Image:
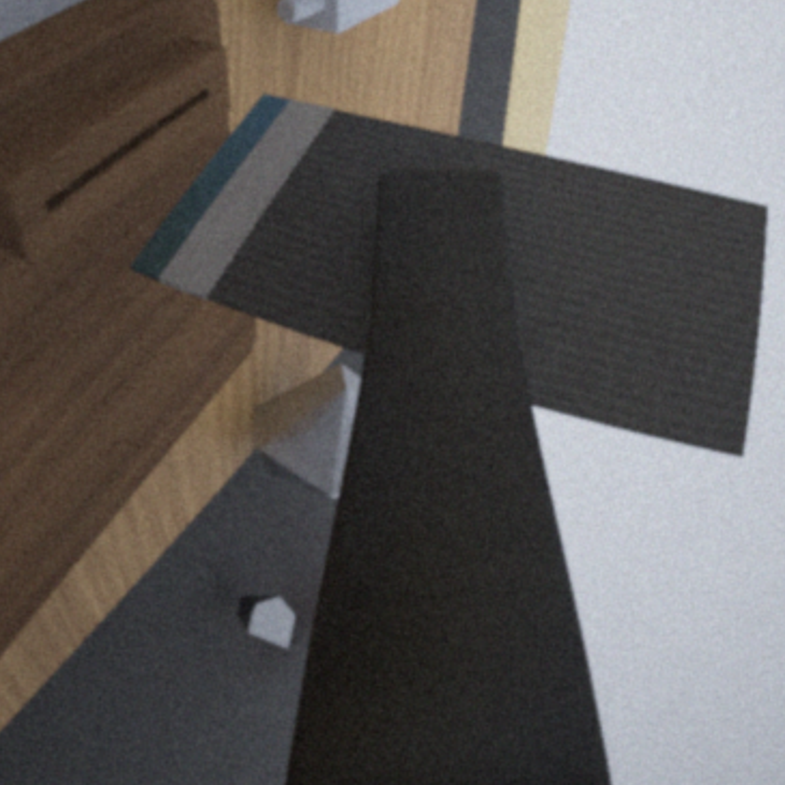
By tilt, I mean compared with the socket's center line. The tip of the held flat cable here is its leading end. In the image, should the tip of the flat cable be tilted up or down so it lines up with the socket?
up
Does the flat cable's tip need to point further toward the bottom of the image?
No
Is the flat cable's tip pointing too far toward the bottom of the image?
Yes
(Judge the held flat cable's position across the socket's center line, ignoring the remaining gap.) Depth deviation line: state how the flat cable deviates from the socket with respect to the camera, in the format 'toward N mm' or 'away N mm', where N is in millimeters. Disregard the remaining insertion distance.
away 1.2 mm
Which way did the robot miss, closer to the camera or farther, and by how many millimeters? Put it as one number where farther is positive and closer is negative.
+1.2 mm
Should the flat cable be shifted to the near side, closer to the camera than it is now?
Yes
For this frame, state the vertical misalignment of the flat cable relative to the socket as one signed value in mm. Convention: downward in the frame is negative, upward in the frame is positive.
-0.9 mm
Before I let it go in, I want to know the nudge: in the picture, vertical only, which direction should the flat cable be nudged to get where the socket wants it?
Up
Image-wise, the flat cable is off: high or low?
Low
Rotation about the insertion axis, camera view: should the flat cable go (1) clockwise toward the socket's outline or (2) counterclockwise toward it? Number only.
1
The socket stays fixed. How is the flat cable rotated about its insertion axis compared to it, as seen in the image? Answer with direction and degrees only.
counterclockwise 13 degrees
